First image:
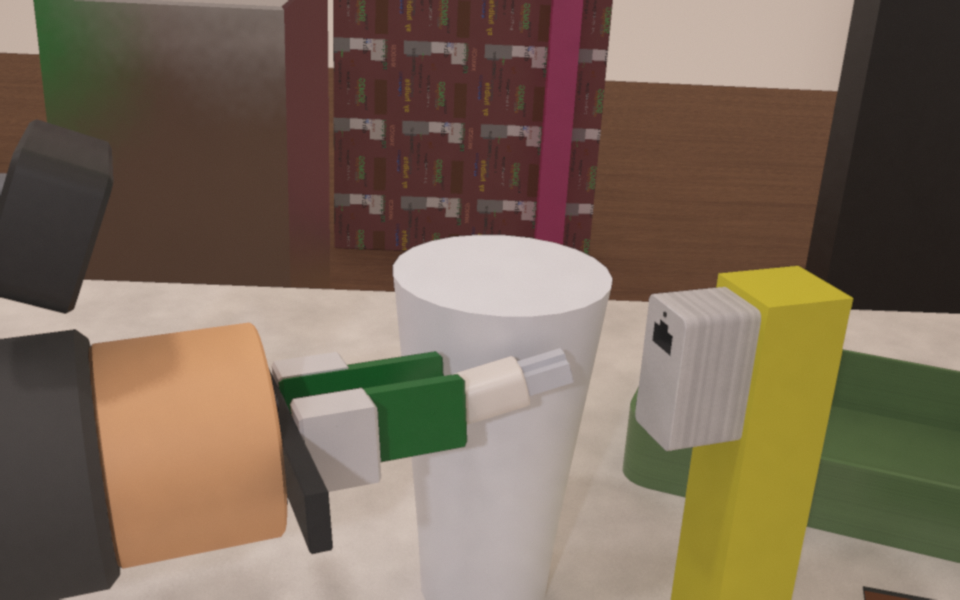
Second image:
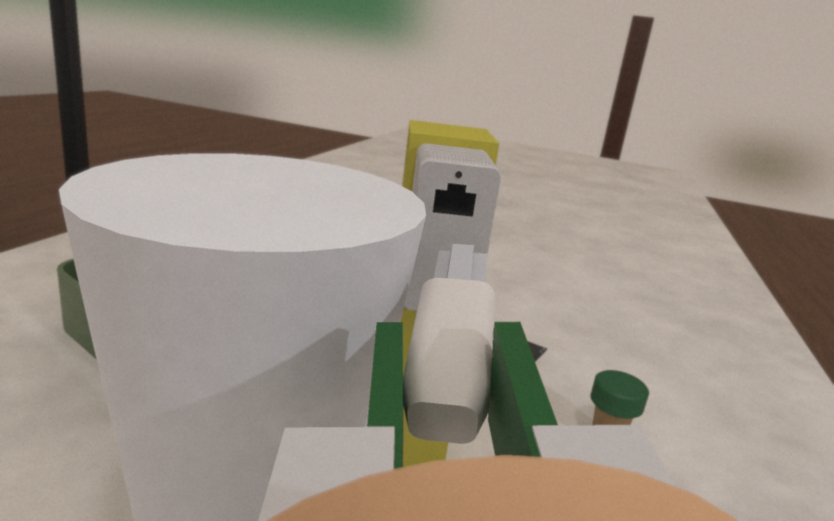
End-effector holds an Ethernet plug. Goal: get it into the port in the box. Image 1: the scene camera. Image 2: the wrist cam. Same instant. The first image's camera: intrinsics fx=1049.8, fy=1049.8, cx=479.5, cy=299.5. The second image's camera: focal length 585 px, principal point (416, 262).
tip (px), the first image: (566, 366)
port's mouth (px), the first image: (662, 338)
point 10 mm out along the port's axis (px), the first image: (634, 341)
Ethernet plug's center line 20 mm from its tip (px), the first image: (506, 384)
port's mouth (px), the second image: (454, 203)
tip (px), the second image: (462, 262)
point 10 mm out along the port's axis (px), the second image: (457, 212)
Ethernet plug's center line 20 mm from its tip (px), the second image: (455, 316)
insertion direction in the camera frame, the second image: [-0.02, -0.36, 0.93]
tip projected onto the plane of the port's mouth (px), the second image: (451, 221)
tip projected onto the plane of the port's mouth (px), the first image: (660, 354)
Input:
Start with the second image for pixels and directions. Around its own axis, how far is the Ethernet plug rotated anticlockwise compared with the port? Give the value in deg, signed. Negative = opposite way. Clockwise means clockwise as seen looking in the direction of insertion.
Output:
+7
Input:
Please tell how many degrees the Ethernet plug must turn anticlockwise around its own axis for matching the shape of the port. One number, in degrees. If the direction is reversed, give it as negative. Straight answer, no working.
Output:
-7
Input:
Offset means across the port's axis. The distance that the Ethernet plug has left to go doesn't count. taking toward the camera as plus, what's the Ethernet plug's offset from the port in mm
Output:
-5.3 mm
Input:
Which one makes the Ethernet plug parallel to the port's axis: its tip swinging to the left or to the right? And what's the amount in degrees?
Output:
13 degrees left
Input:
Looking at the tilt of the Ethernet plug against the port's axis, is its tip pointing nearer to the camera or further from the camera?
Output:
nearer
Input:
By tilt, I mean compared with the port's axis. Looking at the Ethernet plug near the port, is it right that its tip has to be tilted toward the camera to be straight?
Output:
No
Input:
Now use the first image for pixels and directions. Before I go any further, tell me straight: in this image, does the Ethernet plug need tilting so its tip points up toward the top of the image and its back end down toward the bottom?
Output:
No
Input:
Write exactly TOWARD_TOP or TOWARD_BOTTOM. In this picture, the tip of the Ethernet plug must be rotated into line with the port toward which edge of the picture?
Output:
TOWARD_BOTTOM
